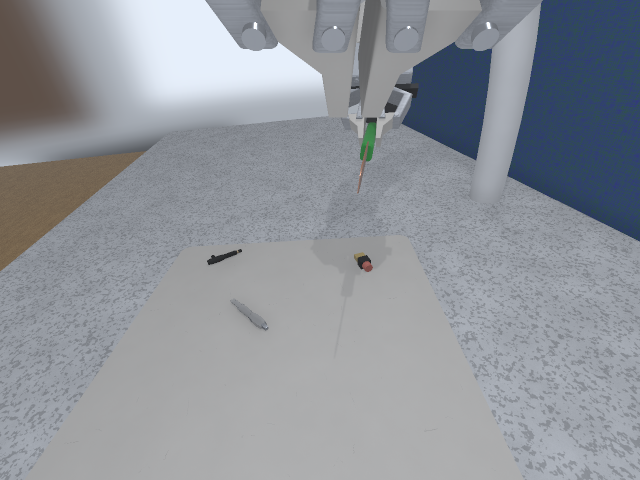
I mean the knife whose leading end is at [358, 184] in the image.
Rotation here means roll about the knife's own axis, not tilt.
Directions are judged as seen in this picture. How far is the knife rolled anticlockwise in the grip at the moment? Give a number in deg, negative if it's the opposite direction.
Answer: -7.4
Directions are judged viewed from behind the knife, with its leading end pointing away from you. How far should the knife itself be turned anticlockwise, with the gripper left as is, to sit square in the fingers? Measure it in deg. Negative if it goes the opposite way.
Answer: -7.4
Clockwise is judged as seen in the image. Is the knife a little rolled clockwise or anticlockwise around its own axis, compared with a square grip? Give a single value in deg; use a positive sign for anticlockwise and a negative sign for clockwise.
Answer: -7.4
